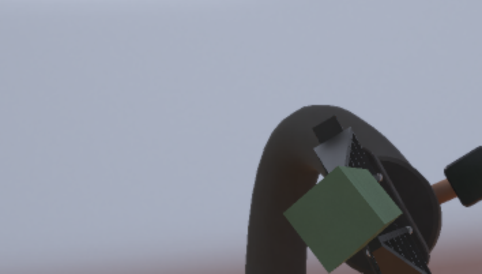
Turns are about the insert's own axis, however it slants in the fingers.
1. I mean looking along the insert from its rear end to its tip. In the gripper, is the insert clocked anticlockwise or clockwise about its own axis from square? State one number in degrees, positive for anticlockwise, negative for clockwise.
-10
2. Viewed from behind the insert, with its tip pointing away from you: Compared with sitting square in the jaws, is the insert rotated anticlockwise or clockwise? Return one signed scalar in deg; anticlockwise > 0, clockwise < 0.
-10
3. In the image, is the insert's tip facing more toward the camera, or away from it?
Toward
